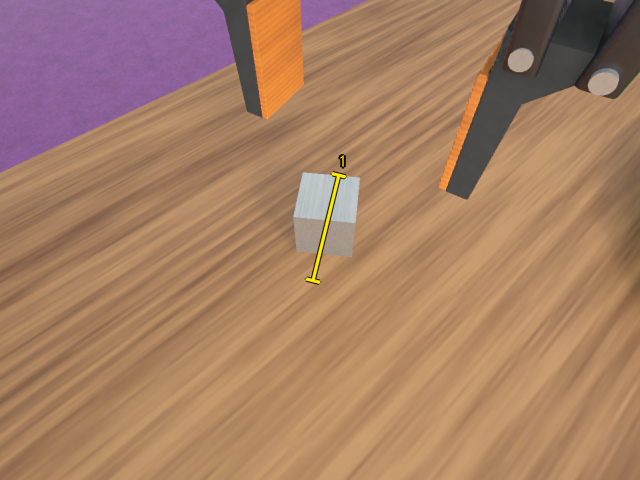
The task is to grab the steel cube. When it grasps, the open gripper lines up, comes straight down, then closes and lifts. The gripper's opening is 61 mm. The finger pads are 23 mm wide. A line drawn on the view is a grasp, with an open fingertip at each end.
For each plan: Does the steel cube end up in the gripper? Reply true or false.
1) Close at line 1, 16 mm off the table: true
